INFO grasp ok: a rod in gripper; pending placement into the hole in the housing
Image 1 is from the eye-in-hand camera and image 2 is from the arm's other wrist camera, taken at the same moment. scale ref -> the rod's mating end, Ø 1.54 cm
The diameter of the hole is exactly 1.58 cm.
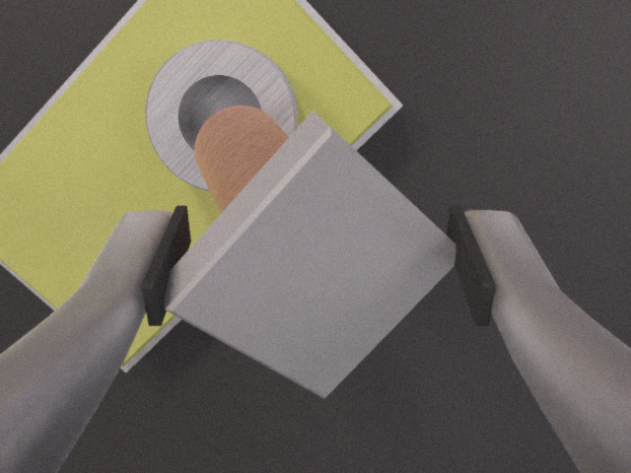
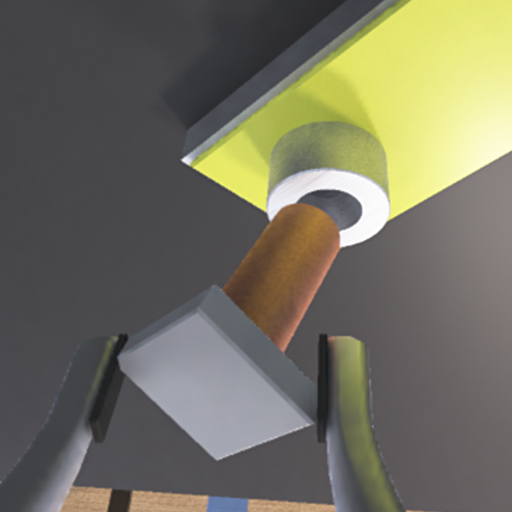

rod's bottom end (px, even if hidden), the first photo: (238, 147)
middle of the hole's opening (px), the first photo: (220, 118)
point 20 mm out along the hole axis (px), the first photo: (201, 127)
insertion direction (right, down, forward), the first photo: [0.00, -0.25, 0.97]
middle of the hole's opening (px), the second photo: (328, 211)
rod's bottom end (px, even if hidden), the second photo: (308, 230)
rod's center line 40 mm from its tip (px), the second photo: (221, 369)
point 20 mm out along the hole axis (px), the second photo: (327, 286)
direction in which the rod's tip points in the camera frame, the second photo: [0.34, -0.49, 0.80]
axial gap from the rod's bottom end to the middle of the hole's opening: 8.8 mm
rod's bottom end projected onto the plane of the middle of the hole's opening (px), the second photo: (309, 199)
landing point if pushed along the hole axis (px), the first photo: (243, 141)
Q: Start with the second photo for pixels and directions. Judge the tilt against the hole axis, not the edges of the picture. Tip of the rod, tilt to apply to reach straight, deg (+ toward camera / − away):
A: 14°
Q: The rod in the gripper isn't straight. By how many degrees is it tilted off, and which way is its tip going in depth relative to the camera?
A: 14°, tip away from the camera
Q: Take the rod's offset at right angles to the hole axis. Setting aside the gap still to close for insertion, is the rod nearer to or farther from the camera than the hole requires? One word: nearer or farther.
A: nearer
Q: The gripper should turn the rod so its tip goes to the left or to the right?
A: So the tip goes to the left.
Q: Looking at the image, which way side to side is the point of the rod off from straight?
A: Right
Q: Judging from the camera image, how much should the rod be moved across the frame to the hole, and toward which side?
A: 4.3 mm toward the right
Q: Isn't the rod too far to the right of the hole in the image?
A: No
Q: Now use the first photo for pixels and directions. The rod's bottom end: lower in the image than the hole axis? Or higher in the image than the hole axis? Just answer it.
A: lower
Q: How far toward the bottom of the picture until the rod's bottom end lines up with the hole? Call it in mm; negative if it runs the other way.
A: -4.3
